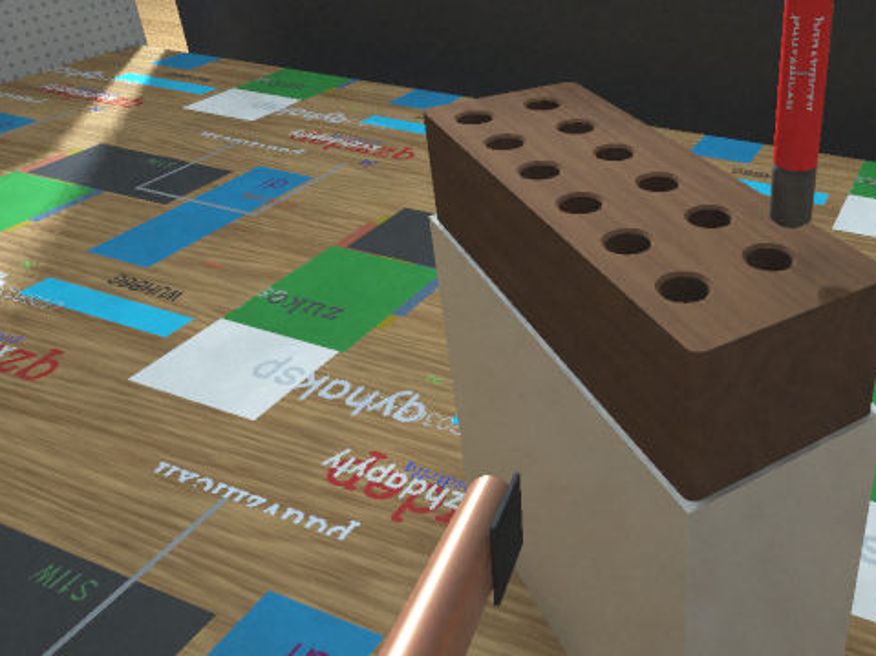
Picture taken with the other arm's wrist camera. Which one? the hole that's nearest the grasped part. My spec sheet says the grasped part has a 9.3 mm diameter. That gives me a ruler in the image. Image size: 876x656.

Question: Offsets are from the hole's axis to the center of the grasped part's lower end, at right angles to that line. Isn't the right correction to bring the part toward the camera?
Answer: Yes

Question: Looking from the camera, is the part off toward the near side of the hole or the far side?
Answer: Far side

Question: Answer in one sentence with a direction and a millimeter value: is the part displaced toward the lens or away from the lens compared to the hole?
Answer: It is displaced 1.3 mm away from the lens.

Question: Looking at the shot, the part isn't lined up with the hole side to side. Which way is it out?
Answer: Right
